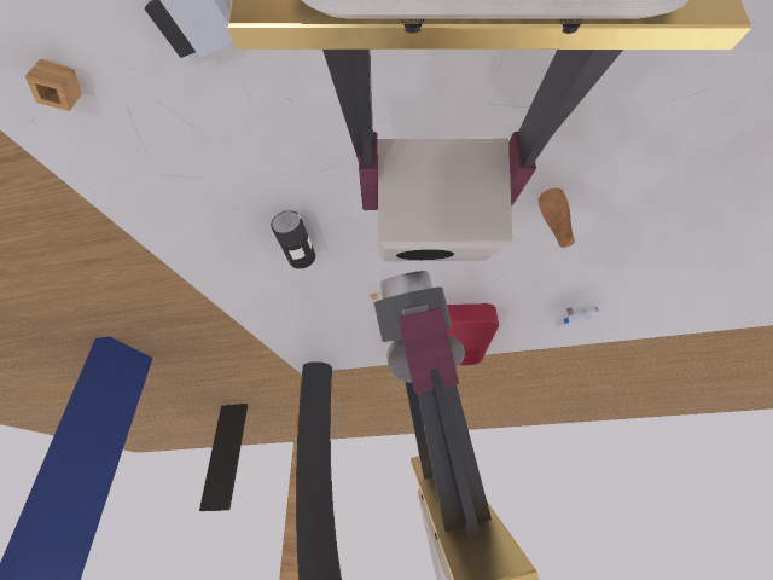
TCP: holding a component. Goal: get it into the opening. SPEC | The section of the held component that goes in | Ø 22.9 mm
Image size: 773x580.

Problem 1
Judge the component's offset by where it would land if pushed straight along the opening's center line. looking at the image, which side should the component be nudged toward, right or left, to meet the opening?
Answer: right

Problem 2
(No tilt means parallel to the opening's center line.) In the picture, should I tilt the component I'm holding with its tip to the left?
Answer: No

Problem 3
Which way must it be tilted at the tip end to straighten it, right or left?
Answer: right

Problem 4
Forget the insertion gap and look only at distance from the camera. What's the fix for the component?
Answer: Move it toward the camera.

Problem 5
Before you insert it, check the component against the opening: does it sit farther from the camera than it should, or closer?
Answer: Farther
